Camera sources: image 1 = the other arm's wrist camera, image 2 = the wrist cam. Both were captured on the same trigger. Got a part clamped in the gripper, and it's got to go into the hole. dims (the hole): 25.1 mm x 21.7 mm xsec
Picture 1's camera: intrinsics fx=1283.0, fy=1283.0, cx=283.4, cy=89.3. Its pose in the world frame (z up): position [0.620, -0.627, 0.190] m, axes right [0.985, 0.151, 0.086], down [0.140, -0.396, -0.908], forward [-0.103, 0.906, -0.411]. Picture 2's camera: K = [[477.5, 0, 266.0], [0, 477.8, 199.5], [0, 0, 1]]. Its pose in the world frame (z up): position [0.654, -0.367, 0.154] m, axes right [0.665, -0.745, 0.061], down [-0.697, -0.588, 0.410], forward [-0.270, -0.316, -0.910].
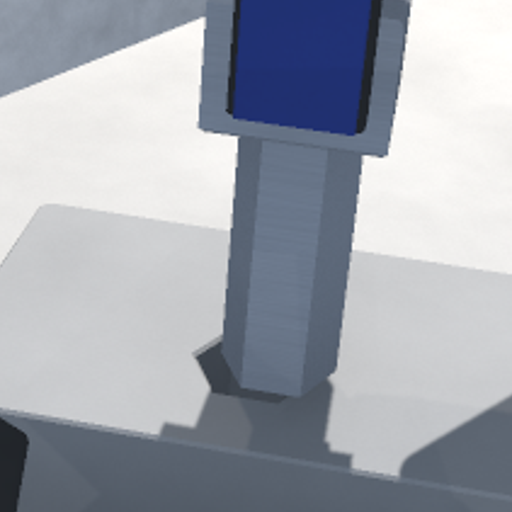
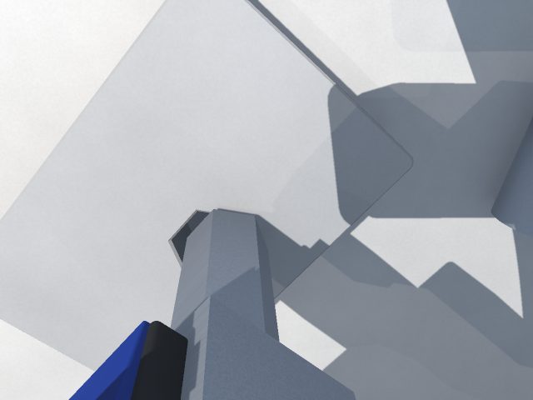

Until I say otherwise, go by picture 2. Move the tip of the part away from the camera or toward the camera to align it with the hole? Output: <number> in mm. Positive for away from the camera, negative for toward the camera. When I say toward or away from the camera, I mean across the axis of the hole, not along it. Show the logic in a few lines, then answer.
Picture 2: tip at [227, 243], hole at [212, 247]
Picture 1: tip at [278, 361], hole at [254, 363]
Let g be the gap along the axis, d the offset away from picture 2's camera, and s the offset to the right in picture 2
s ≈ 4.4 mm
In picture 2 it looks -1.4 mm out along the axis: 0.5 g + 0.87 d - 0.03 s = -1.4
In picture 1 it looks 0.9 mm out along the axis: 0.8 g - 0.3 d - 0.51 s = 0.9
Solving: g = 2.8 mm, d = -3.1 mm
Final answer: 3.1
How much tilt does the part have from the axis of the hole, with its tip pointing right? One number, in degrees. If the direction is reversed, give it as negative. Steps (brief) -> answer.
Tip at [227, 243]
50 mm back along its center line: [224, 368]
If it were straight, that would be at [224, 368]
The difference has a component of 0.0 px right
At about 5.04 px/mm, that's 0.0 / 5.04 = 0.0 mm
Its tail end leans asin(0.0 / 50) = 0° that way
Final answer: 0
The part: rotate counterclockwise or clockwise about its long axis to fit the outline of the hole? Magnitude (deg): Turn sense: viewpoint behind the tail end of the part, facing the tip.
0 degrees
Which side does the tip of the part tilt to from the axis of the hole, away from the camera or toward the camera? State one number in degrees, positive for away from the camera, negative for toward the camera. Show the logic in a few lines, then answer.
Tip at [227, 243]
50 mm back along its center line: [224, 368]
If it were straight, that would be at [224, 368]
The difference has a component of 0.0 px toward the camera
At about 3.87 px/mm, that's 0.0 / 3.87 = 0.0 mm
Its tail end leans asin(0.0 / 50) = 0° that way
Final answer: 0
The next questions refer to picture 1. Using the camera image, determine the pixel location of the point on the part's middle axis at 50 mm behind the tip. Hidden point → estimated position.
[300, 145]
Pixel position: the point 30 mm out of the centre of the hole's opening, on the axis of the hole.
[265, 239]
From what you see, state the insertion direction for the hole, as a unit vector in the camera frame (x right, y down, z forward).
[-0.09, 0.91, 0.41]
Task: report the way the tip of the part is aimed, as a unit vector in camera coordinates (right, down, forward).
[-0.09, 0.91, 0.41]
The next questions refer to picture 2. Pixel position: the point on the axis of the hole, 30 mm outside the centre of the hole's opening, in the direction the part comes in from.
[207, 309]
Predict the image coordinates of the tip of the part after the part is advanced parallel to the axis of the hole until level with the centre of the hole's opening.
[228, 239]
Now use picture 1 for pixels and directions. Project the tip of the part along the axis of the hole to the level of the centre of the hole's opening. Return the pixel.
[277, 372]
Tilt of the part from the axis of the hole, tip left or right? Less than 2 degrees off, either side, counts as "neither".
neither
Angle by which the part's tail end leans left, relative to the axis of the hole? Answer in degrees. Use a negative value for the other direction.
0
